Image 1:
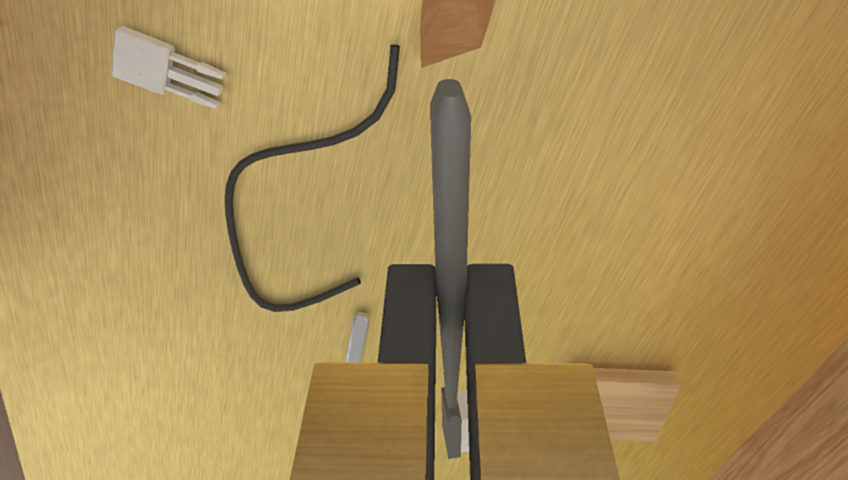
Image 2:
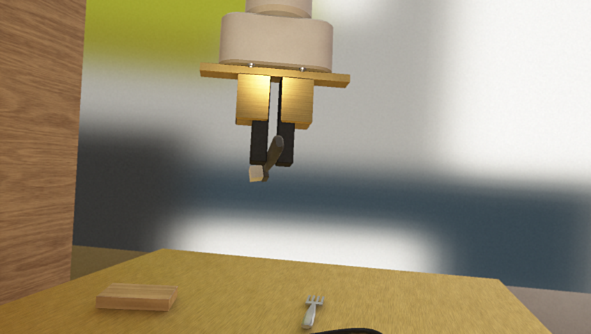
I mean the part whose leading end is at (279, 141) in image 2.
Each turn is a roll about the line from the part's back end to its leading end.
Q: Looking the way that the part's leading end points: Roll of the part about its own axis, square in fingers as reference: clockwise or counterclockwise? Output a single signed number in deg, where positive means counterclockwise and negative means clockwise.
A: -10
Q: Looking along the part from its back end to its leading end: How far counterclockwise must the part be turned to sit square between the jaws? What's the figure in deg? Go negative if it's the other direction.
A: 10
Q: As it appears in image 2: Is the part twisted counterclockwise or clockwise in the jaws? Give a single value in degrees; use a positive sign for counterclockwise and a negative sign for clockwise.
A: 10
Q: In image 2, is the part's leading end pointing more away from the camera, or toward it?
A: Toward
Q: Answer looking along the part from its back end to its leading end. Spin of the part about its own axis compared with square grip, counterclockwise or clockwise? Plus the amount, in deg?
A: 10° clockwise
